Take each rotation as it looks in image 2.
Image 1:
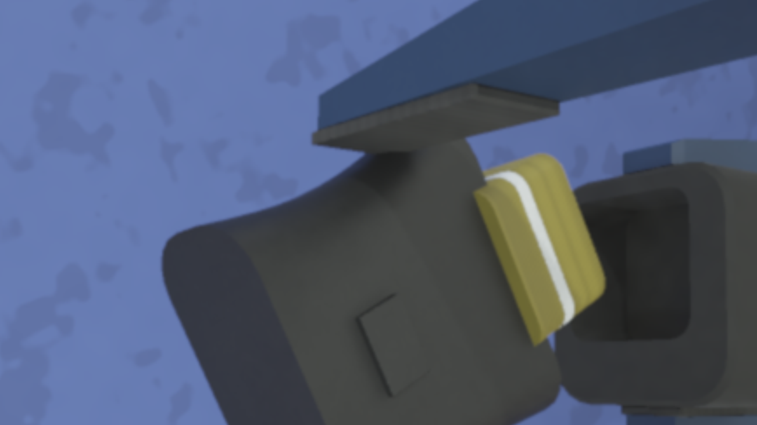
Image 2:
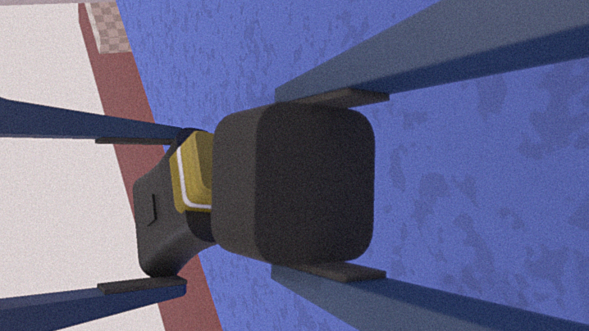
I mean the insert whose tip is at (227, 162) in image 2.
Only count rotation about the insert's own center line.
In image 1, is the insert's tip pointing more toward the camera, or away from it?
away

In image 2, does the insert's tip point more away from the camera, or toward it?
toward

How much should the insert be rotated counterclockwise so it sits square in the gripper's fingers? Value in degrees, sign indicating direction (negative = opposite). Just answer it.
8
